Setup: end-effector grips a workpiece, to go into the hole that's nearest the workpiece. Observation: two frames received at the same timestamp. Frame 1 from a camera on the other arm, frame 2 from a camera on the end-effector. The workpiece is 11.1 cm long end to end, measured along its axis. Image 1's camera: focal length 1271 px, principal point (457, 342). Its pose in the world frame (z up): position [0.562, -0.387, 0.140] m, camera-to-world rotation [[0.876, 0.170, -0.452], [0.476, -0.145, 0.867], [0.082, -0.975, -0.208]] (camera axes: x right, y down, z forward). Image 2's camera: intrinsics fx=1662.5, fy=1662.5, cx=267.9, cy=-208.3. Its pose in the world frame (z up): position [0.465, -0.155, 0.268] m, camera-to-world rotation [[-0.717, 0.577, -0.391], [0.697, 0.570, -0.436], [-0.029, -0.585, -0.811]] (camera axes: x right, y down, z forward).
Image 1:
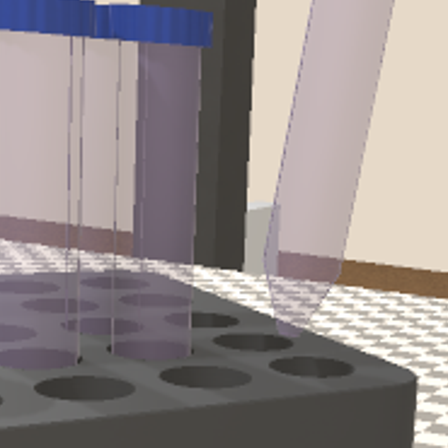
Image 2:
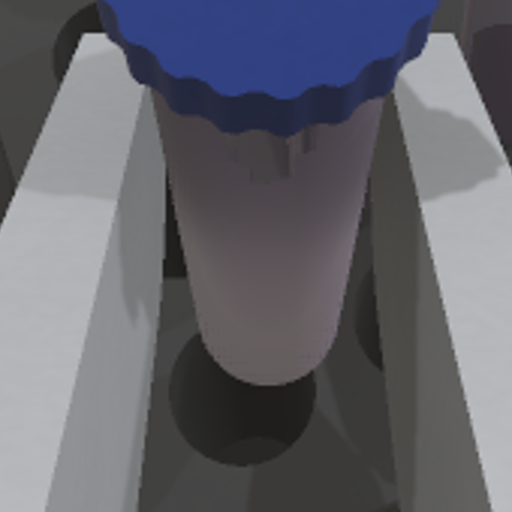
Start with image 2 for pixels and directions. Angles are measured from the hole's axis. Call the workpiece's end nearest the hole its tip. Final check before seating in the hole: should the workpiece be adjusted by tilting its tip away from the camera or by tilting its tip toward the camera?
It should be adjusted by tilting its tip 8° toward the camera.

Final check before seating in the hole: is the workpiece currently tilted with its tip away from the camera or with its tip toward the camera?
It is tilted with its tip 8° away from the camera.

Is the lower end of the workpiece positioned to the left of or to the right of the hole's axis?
right

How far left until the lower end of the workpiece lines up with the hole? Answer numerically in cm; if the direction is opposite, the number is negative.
0.34

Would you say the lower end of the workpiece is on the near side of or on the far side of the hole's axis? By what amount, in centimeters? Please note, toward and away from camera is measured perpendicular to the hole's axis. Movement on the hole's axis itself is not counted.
0.38 cm to the far side

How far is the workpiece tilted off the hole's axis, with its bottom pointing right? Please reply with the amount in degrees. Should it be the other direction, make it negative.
-1

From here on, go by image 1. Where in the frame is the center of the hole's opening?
(312, 366)

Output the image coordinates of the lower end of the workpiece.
(288, 334)

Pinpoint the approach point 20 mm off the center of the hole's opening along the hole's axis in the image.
(318, 259)

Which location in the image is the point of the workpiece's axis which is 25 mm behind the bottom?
(314, 200)

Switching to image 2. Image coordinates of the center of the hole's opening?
(242, 389)

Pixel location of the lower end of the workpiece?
(268, 333)

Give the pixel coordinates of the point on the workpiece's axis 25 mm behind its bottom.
(268, 286)

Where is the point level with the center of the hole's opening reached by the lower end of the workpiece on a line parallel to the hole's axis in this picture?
(269, 349)

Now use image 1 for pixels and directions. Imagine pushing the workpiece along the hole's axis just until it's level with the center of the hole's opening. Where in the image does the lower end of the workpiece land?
(286, 362)
